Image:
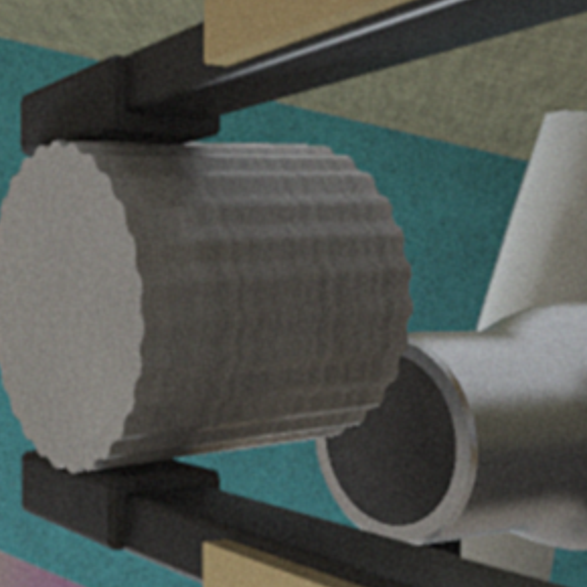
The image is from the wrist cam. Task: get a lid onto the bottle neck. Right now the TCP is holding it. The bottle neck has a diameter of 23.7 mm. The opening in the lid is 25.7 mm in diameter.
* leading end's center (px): [298, 292]
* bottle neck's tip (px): [385, 438]
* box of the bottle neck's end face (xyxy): [315, 337, 470, 540]
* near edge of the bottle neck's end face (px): [469, 442]
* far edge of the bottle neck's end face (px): [315, 434]
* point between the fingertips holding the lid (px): [70, 303]
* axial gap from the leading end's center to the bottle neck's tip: 11.4 mm
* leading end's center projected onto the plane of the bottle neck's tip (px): [378, 292]
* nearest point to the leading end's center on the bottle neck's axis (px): [305, 444]
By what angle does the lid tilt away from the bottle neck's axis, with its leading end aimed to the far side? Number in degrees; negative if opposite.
0
